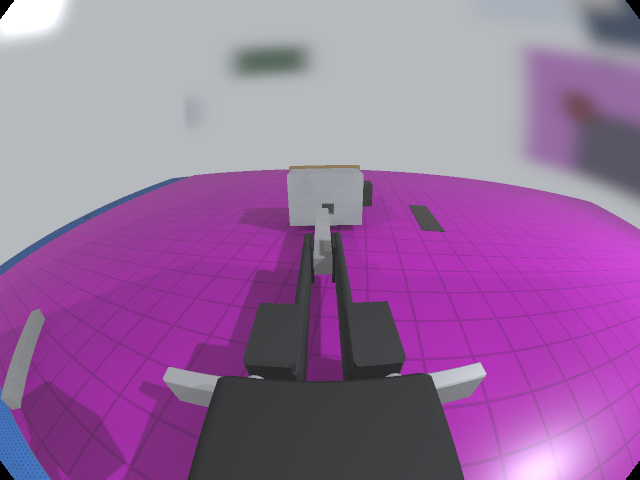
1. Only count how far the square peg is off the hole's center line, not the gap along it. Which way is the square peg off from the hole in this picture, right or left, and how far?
Left, 5.3 mm
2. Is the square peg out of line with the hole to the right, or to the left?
left
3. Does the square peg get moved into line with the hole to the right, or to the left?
right
